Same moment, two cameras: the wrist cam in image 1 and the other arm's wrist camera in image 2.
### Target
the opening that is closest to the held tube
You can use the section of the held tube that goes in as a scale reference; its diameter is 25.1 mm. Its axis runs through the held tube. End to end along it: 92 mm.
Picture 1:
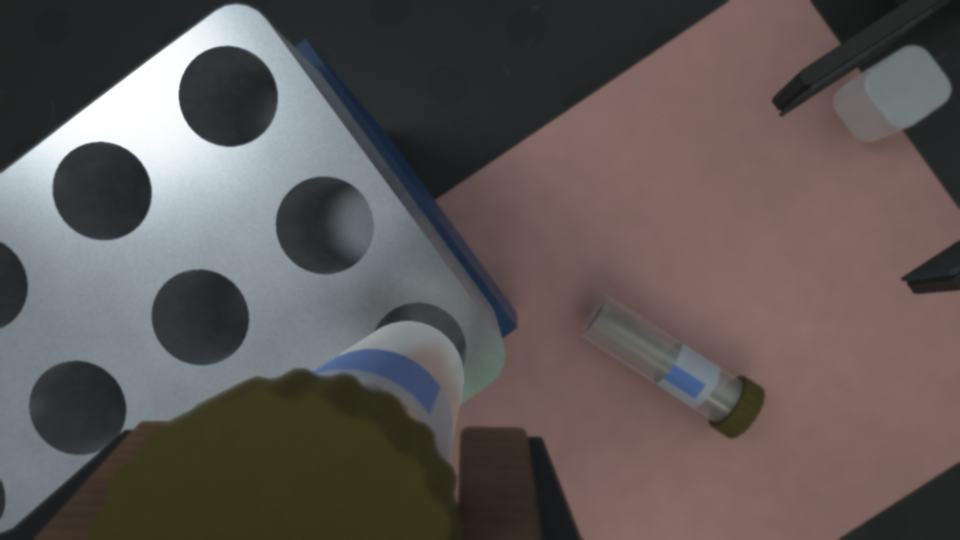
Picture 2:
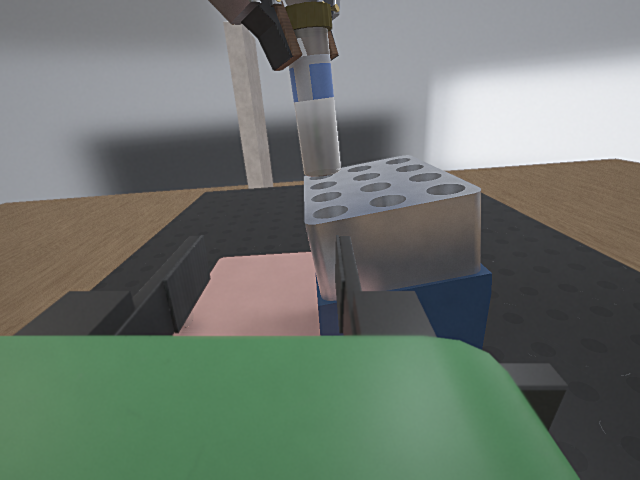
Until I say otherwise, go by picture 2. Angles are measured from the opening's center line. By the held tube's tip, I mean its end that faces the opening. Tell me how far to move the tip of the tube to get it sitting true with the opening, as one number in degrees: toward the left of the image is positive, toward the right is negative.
-3.7°

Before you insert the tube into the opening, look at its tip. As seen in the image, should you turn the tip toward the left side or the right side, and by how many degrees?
The right side, 3.7 degrees

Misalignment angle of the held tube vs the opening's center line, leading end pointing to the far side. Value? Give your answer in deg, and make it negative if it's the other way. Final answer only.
0.5
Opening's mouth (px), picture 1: (418, 350)
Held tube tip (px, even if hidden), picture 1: (408, 376)
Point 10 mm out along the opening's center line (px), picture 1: (415, 358)
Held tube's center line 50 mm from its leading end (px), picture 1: (366, 438)
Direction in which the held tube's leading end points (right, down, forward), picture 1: [0.01, -0.02, 1.00]
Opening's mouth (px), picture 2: (330, 211)
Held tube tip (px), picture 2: (322, 172)
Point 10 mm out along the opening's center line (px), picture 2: (327, 198)
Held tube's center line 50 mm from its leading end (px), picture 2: (312, 92)
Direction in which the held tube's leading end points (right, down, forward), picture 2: [0.12, 0.91, 0.40]
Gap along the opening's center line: 28.3 mm
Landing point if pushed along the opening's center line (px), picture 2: (330, 211)
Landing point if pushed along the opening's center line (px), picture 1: (418, 351)

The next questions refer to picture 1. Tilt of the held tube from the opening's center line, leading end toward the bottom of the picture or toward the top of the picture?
Down
